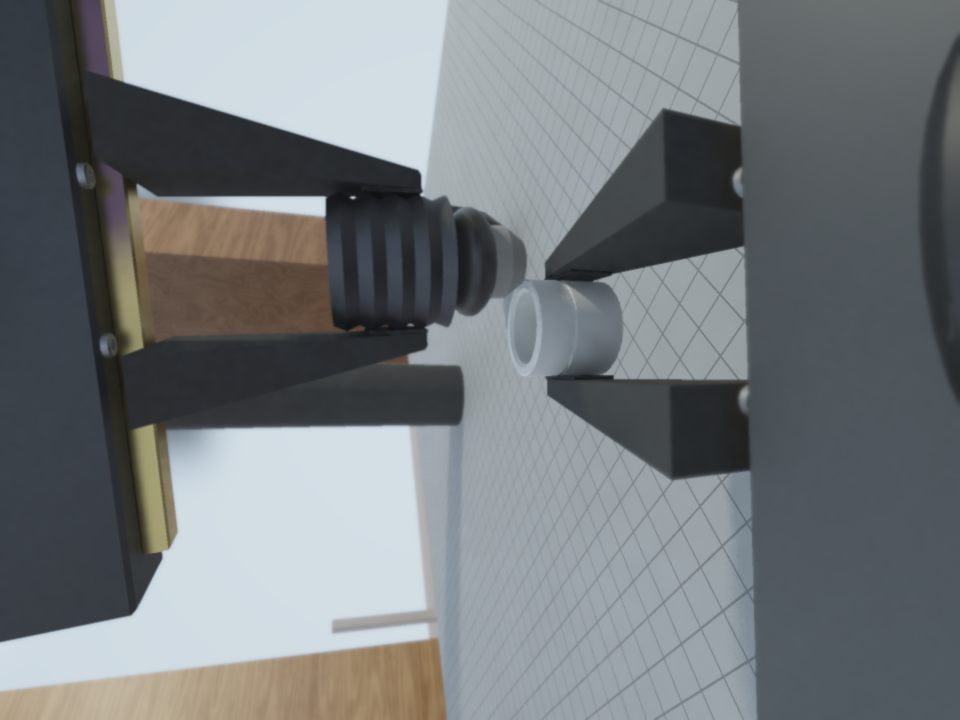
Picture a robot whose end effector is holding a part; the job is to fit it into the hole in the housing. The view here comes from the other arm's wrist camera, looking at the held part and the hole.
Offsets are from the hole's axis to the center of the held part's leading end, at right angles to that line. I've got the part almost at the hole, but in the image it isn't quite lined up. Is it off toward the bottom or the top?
top
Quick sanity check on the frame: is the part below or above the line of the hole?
Above
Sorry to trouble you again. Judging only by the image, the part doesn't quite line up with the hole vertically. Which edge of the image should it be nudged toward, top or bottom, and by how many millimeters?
Bottom, 18.1 mm
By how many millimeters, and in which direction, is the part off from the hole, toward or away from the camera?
3.3 mm away from the camera
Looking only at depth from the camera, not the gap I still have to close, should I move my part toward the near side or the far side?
Toward the near side.
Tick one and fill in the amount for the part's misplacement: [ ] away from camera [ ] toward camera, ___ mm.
Away from camera, 3.3 mm
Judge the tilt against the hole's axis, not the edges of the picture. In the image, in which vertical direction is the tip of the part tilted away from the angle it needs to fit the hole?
Up
